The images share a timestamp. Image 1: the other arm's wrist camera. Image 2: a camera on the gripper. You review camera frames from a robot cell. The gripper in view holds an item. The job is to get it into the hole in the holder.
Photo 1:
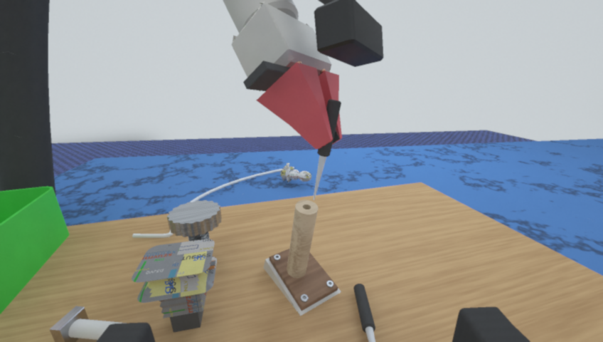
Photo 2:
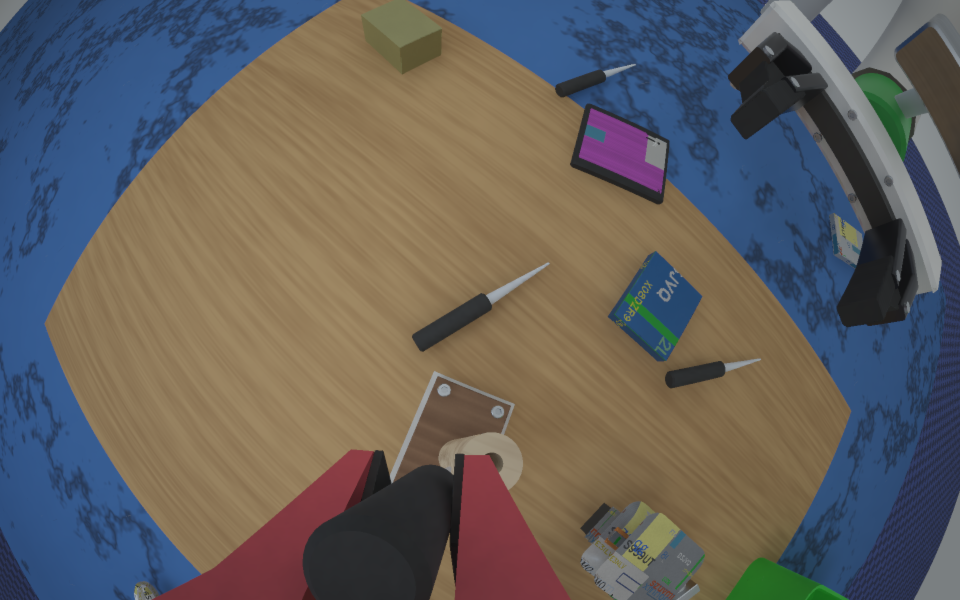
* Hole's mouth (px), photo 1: [306, 206]
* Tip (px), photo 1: [313, 199]
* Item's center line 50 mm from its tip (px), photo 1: [326, 140]
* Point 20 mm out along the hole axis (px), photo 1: [310, 185]
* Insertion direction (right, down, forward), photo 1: [-0.13, 0.86, 0.50]
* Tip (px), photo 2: [449, 468]
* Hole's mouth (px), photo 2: [491, 463]
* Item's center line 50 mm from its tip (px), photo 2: [421, 504]
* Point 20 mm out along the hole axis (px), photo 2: [510, 466]
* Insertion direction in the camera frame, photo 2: [-0.18, 0.38, 0.91]
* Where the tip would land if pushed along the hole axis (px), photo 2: [449, 468]
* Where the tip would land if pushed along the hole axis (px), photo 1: [313, 199]

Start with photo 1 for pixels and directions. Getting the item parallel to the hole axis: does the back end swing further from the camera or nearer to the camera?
Nearer

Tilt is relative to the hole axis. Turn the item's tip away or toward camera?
away

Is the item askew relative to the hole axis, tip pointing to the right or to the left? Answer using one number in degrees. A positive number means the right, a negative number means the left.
-2

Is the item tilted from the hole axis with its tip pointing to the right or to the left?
Left

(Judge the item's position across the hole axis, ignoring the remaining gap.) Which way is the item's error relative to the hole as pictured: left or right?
Right

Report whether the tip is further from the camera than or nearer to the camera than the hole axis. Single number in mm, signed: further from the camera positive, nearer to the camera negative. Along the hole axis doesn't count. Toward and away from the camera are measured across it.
10.9
